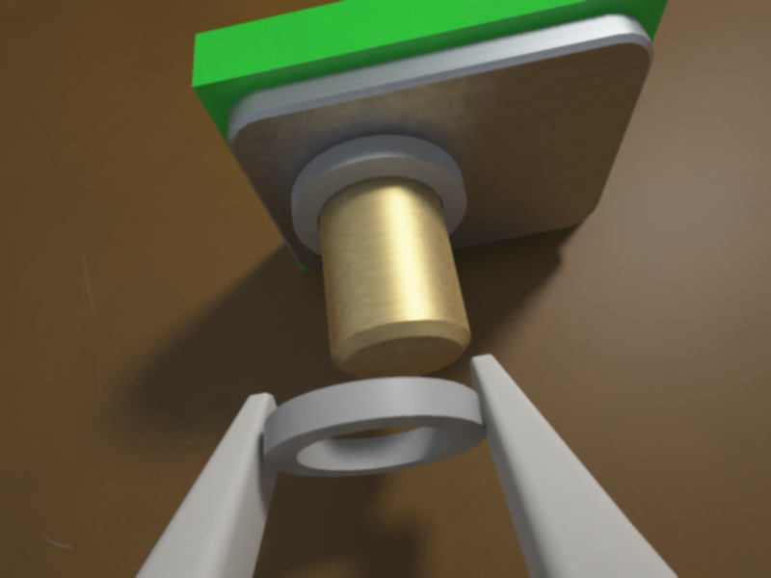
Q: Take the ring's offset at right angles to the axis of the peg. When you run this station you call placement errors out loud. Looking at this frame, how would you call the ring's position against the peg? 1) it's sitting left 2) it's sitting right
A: 1

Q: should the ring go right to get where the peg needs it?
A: yes

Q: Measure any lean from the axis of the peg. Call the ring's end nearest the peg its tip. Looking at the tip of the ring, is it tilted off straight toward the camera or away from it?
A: Away
